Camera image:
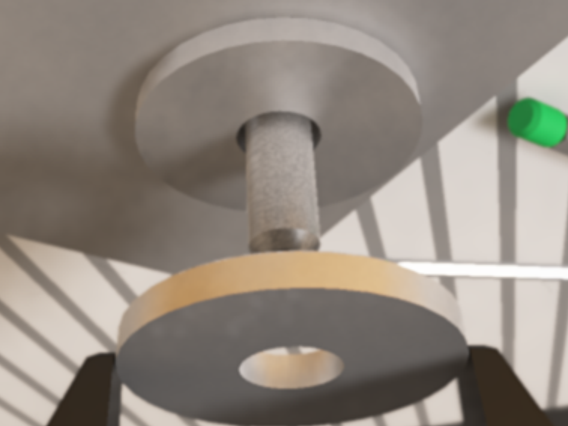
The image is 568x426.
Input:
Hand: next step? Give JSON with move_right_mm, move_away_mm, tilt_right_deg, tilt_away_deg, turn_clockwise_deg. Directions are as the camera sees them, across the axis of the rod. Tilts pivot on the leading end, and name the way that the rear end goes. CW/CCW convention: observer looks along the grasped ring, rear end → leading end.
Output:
{"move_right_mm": -0.1, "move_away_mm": 1.3, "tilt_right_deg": 0, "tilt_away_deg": 0, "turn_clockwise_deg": 0}
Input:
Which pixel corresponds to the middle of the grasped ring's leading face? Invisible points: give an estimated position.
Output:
(289,334)
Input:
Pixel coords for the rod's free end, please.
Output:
(285,259)
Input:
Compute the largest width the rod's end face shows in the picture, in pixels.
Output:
44
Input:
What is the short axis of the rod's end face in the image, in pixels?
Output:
21
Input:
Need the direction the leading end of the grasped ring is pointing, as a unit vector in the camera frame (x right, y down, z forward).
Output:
[-0.02, -0.77, 0.64]
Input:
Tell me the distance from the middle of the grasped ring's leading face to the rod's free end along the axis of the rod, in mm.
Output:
11.4
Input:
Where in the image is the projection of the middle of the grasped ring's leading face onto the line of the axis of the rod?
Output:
(289,338)
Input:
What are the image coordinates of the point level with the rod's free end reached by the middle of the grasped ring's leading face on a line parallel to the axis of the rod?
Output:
(285,254)
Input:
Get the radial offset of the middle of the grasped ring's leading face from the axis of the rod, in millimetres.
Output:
1.3
